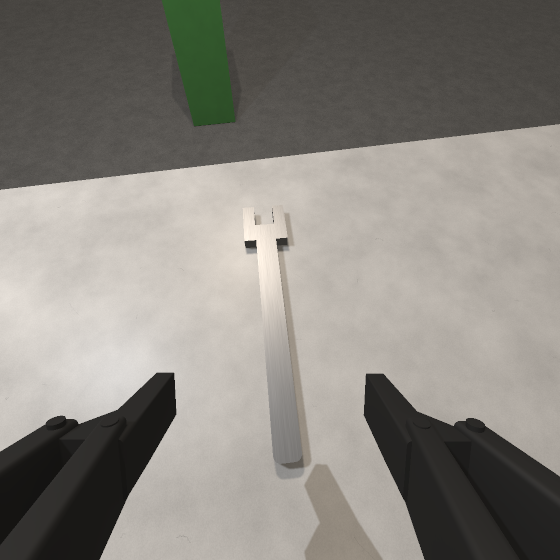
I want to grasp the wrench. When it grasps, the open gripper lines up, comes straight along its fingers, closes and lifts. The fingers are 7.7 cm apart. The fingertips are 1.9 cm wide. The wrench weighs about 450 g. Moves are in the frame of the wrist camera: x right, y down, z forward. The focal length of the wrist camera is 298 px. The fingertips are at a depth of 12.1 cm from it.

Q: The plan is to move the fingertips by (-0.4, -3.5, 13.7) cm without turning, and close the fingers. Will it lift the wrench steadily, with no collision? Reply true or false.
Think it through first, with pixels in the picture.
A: Open fingertips: (226, 293) and (315, 294)
Their height above the table: 1.2 cm
Way in: clear.
The fingers overlap it by 0.7 cm from their tips.
Width at the pads: 1.9 cm
Once gripped, the pads press on it about 10° from head-on.
Weight: about 450 g
Center of mass: (271, 296)
The pads can hold that.
Answer: true

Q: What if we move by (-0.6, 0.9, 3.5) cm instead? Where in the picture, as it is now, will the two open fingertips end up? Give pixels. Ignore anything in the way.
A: (186, 385) and (333, 385)

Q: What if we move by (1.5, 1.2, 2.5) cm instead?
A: (224, 398) and (380, 399)

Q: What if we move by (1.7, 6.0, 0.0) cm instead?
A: (217, 540) and (406, 541)

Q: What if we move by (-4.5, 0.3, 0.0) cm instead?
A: (64, 402) and (253, 403)

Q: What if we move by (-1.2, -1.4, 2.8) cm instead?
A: (171, 343) and (325, 344)

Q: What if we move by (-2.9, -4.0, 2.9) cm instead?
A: (137, 292) and (290, 292)

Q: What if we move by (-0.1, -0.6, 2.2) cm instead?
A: (188, 365) and (348, 365)
